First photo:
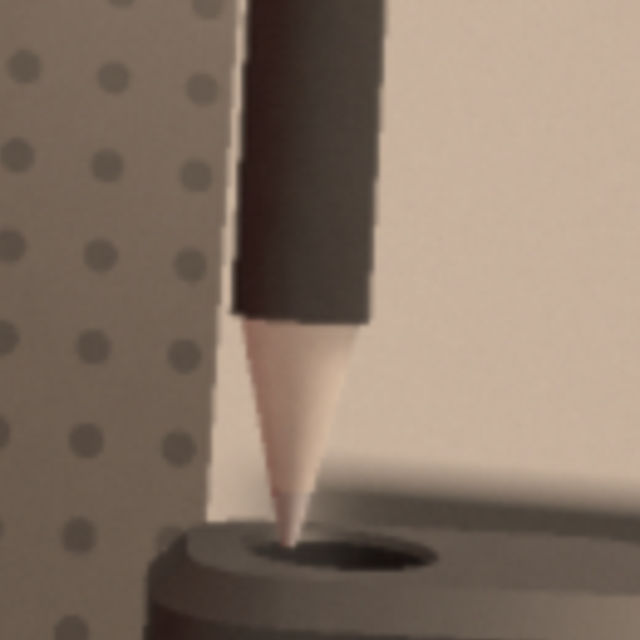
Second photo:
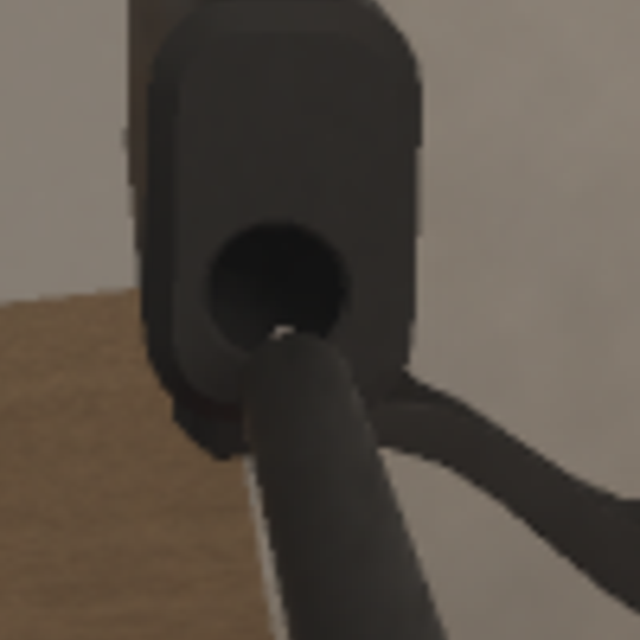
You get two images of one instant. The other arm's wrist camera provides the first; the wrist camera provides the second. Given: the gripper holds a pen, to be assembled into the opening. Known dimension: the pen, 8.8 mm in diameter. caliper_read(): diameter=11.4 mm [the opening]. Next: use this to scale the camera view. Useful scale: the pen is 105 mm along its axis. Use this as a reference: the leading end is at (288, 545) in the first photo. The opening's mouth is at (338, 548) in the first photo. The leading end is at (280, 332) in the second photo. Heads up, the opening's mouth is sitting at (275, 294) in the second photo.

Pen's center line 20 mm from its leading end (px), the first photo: (304, 229)
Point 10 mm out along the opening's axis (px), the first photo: (346, 391)
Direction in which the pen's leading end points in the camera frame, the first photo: [-0.05, 1.00, 0.02]
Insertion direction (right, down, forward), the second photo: [0.05, -0.17, 0.98]
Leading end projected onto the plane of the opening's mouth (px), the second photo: (279, 332)
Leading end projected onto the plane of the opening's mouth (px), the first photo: (288, 547)
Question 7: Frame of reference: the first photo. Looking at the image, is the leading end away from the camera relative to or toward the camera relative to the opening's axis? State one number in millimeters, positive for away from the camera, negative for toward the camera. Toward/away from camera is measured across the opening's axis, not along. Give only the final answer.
-0.7
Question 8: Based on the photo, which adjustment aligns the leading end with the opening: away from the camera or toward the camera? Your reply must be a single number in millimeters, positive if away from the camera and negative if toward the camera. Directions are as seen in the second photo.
-3.2
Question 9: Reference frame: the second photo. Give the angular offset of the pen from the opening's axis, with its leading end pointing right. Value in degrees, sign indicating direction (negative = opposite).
0.0
